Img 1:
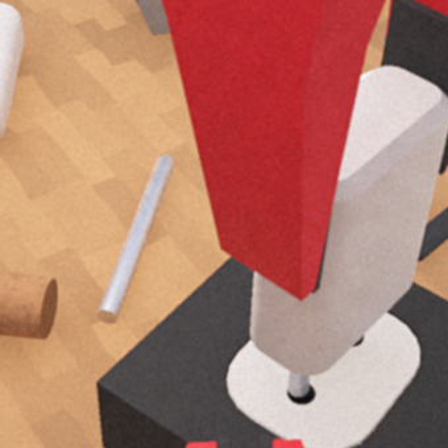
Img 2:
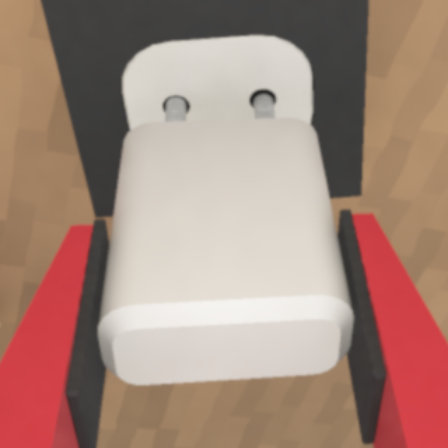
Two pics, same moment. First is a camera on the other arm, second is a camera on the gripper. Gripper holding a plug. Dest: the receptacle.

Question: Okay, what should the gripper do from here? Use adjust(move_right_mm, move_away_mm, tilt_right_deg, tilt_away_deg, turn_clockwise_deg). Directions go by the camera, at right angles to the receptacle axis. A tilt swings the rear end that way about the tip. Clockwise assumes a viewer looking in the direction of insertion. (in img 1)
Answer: adjust(0.3, -0.2, 1, -1, -3)
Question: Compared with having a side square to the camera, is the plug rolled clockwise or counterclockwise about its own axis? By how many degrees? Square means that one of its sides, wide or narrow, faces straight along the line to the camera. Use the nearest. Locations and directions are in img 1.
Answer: 30° clockwise
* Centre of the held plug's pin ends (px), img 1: (325, 362)
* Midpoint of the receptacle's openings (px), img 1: (326, 363)
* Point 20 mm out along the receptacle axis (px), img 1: (337, 301)
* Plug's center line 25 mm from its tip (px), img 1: (338, 281)
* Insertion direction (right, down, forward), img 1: [-0.10, 0.68, 0.72]
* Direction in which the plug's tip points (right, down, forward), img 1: [-0.09, 0.70, 0.71]
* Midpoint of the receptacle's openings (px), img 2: (219, 103)
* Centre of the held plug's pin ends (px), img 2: (219, 102)
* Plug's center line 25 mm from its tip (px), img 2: (222, 178)
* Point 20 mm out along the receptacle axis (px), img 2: (221, 163)
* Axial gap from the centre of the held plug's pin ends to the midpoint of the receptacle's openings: 0.2 mm
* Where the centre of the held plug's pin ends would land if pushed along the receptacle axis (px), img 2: (219, 101)
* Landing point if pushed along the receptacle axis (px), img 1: (325, 362)
